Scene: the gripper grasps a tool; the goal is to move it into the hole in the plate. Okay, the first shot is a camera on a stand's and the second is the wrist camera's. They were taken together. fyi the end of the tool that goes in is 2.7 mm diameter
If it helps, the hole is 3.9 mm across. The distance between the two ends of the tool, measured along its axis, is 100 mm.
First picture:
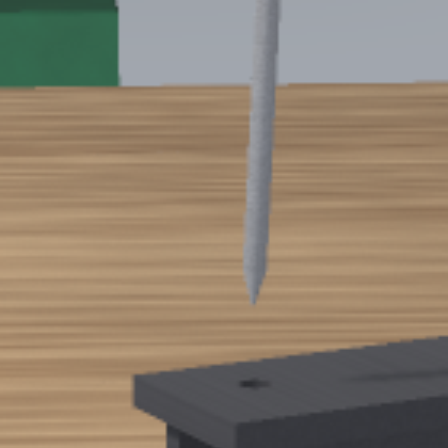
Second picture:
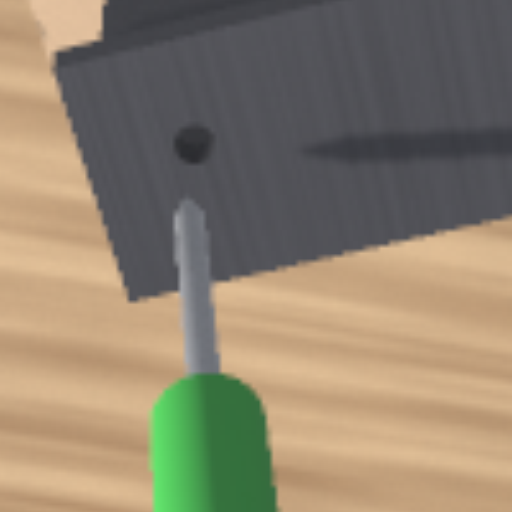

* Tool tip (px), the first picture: (253, 305)
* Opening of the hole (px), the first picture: (255, 383)
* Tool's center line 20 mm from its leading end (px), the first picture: (261, 126)
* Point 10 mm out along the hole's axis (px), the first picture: (256, 297)
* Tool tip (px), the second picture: (187, 200)
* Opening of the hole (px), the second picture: (195, 144)
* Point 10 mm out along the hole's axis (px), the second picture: (193, 197)
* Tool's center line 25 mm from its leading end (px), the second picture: (199, 332)
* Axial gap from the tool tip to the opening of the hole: 9.3 mm
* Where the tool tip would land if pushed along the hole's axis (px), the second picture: (189, 150)
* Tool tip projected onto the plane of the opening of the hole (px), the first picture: (252, 385)

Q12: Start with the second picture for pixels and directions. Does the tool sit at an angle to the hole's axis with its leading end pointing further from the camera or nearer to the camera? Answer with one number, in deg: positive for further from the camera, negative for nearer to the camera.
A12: 4.2

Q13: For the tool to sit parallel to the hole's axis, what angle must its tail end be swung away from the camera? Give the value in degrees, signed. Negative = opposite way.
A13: 4.2

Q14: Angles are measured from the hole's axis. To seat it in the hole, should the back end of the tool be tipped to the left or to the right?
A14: left

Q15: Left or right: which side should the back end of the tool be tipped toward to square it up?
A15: Left
